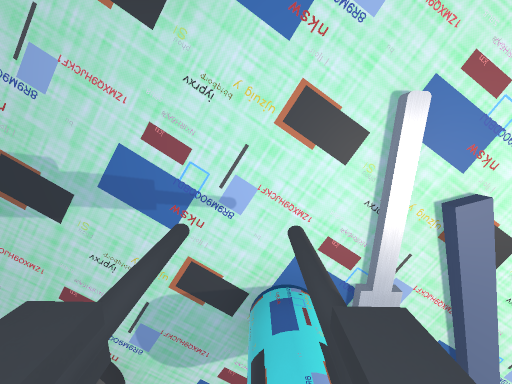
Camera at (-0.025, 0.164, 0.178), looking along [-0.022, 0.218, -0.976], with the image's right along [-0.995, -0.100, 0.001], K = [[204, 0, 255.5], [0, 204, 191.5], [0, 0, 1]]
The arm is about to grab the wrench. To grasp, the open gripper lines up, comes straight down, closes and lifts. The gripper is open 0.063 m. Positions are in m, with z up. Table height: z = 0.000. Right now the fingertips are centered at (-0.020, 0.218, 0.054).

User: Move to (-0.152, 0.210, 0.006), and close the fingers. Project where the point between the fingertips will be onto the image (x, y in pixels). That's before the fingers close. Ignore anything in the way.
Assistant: (393, 214)

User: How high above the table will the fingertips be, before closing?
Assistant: 0.006 m

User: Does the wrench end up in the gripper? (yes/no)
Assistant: yes

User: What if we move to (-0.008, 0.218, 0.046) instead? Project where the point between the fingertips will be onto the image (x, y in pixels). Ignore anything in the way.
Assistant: (223, 224)

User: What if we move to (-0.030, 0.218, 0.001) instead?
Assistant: (255, 208)

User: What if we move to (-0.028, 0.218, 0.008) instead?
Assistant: (253, 210)

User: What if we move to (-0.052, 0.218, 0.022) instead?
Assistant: (282, 218)

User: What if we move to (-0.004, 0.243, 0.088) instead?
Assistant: (199, 300)

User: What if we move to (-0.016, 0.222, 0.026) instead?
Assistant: (235, 220)

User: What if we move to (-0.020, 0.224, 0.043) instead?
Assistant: (239, 232)
